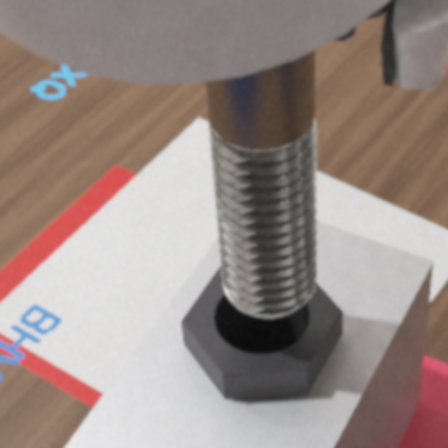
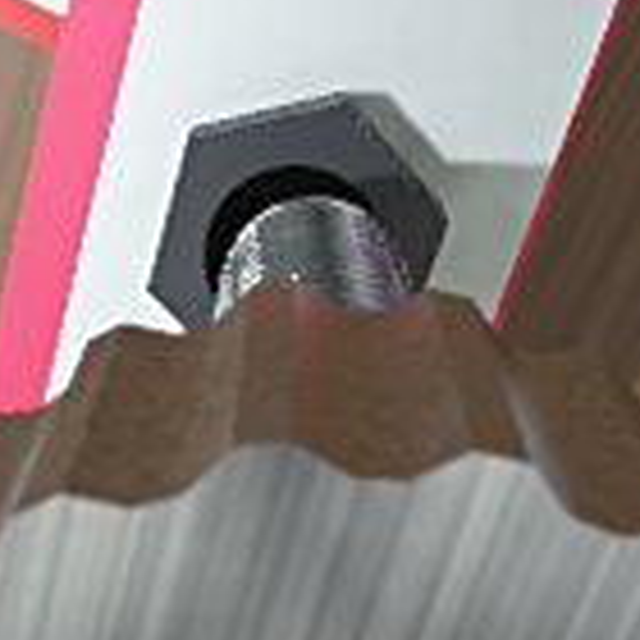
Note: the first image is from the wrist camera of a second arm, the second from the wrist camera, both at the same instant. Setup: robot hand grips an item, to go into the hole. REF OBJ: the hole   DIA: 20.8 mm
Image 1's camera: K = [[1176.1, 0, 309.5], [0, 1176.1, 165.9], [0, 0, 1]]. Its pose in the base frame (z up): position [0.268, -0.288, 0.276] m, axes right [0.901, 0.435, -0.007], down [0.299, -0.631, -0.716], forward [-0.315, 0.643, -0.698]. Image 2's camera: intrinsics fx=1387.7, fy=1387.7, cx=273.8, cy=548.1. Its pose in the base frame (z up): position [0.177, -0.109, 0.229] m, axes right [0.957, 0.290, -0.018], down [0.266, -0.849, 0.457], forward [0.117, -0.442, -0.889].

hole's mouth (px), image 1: (262, 315)
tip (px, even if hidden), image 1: (269, 283)
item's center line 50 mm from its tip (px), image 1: (261, 102)
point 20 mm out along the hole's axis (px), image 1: (258, 253)
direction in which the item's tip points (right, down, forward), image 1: [0.01, 0.72, 0.70]
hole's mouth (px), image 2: (295, 258)
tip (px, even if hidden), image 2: (314, 287)
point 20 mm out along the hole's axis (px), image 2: (294, 312)
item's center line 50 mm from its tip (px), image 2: (319, 484)
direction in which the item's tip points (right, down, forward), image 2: [0.02, -0.46, 0.89]
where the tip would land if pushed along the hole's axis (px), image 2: (313, 258)
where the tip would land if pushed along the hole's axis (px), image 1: (271, 316)

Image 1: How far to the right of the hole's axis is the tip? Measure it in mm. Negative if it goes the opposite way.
2

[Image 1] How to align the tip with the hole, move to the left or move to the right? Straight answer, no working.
left

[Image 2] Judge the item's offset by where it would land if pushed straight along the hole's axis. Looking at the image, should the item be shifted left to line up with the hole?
Yes
